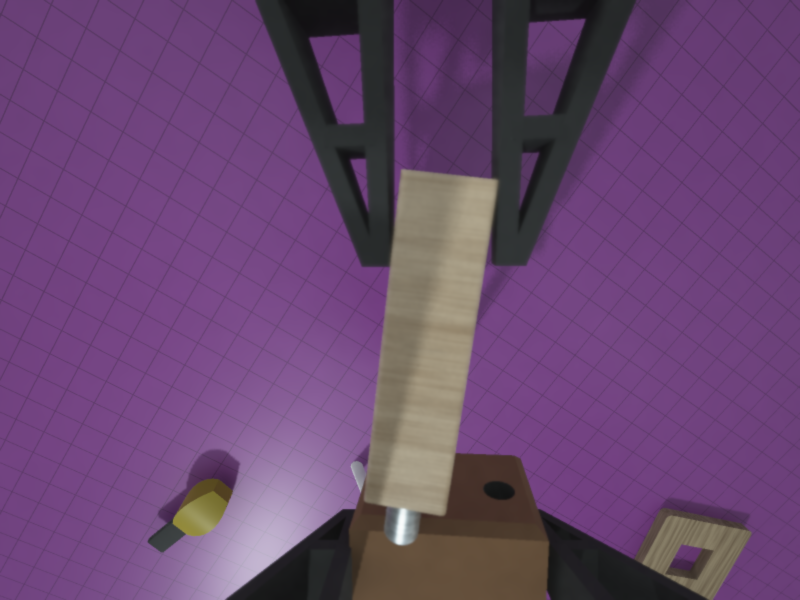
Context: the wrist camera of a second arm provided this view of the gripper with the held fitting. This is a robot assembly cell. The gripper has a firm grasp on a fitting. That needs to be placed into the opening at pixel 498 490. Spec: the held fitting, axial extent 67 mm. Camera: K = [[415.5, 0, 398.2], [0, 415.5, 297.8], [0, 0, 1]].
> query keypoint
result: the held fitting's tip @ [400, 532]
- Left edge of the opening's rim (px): [483, 489]
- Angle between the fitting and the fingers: 8 degrees
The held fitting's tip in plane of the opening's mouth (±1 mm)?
Yes
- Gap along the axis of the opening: 0.6 mm
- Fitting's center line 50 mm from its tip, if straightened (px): [396, 276]
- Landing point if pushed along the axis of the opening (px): [400, 534]
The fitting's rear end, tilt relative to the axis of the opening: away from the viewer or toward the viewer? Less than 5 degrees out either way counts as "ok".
ok
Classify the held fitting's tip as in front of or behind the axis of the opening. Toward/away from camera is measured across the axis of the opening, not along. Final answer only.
In front
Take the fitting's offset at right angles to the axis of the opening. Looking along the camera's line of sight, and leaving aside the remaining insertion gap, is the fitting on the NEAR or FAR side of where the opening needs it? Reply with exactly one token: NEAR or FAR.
NEAR
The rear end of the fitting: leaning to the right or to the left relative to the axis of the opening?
Right
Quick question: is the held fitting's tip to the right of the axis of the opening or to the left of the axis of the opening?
Left
